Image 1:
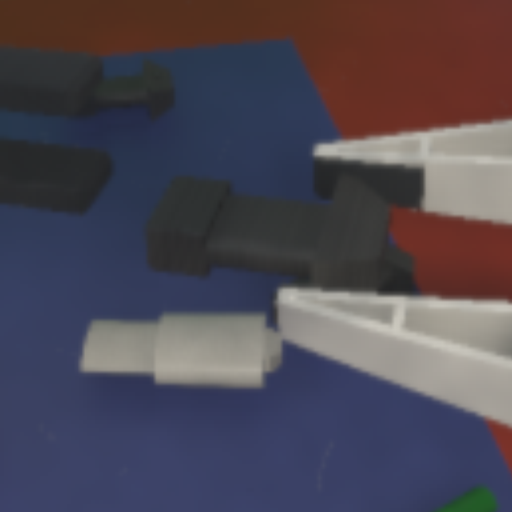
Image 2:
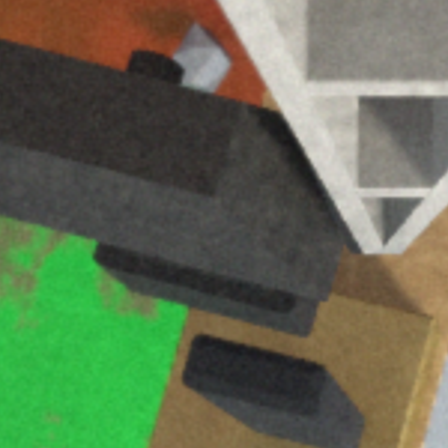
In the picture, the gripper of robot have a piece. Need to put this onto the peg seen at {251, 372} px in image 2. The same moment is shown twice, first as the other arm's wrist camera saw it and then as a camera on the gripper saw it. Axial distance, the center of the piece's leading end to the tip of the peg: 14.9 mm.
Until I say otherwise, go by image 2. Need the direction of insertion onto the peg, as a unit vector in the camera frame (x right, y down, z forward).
[0.00, 0.13, 0.99]

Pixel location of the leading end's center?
(231, 267)

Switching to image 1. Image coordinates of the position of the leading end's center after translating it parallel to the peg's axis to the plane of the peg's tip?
(109, 214)

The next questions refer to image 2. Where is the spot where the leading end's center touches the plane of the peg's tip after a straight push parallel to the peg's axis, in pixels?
(251, 291)

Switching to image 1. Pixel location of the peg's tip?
(101, 182)

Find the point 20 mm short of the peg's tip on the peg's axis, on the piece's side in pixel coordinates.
(173, 191)

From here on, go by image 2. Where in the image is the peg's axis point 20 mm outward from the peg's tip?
(223, 348)

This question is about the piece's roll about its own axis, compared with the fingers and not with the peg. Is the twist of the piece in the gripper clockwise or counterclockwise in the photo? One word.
clockwise

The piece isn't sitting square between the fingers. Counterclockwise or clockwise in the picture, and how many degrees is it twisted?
Clockwise, 15°

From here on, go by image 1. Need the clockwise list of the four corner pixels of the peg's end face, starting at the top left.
(112, 157), (113, 173), (89, 209), (87, 192)

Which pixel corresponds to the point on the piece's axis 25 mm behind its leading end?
(253, 232)

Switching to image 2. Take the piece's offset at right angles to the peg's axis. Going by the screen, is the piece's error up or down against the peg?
The error is up on the screen.

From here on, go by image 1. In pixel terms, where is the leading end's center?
(162, 221)

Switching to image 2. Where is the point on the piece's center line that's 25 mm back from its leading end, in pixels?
(190, 217)
